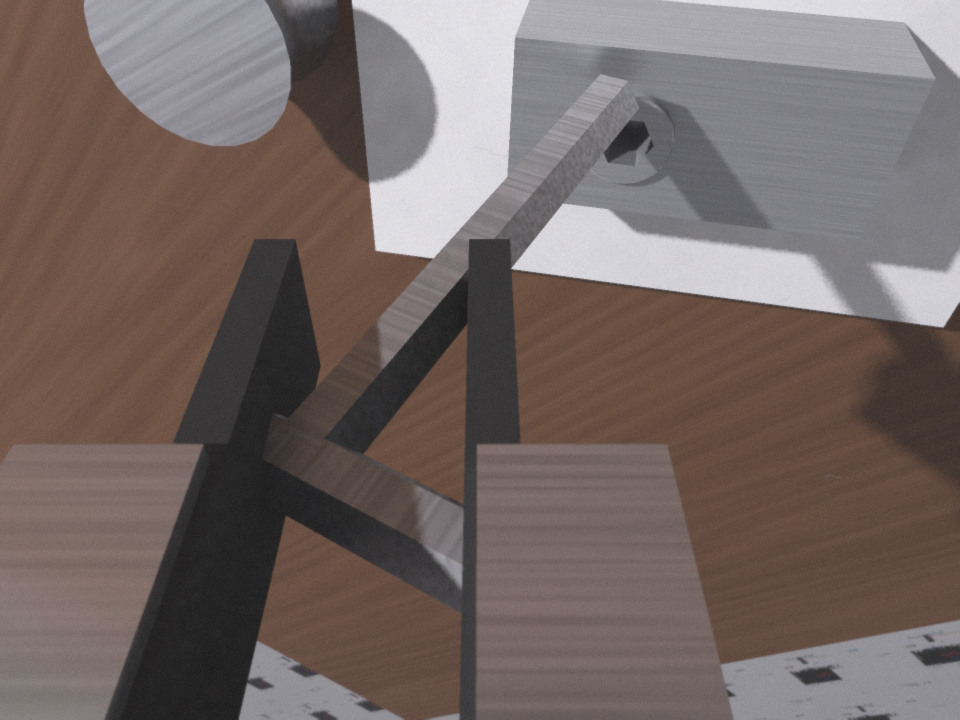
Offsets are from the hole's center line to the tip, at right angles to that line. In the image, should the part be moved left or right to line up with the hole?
Right

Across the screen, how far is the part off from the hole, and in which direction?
2.8 mm to the left

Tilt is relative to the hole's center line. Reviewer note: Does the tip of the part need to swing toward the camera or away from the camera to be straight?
The tip needs to swing 4.0° away from the camera.

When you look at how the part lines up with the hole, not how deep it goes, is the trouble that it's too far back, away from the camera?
No

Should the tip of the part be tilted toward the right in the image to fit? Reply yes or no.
no

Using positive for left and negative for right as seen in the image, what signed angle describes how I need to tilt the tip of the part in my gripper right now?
19.3°

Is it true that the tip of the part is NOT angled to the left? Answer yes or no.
yes
